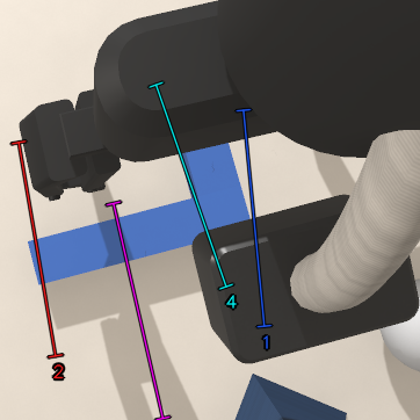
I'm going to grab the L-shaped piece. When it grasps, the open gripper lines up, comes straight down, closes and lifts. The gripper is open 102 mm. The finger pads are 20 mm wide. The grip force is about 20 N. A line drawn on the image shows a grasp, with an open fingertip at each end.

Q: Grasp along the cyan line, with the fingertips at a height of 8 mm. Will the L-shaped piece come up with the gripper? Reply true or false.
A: true
